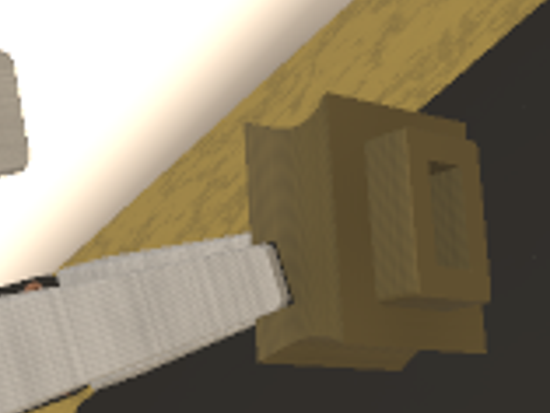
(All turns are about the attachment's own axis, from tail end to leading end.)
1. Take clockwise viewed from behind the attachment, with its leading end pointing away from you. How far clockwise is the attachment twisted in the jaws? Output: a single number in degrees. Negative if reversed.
-18

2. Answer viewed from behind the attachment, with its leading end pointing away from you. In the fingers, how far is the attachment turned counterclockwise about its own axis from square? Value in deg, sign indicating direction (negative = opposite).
18

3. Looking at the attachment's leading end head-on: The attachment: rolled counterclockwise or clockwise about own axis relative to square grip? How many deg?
Clockwise, 18 degrees

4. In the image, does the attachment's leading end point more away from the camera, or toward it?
Toward
